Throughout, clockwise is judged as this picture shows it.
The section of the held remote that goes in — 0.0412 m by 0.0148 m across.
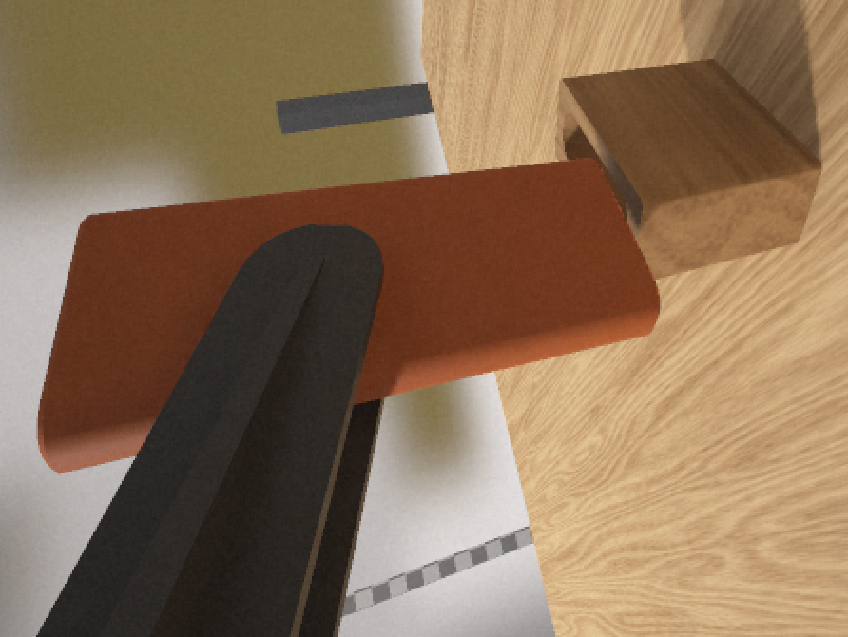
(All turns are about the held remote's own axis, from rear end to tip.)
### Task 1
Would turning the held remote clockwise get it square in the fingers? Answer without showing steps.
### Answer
No
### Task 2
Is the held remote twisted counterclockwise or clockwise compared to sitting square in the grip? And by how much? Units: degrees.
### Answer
9° clockwise
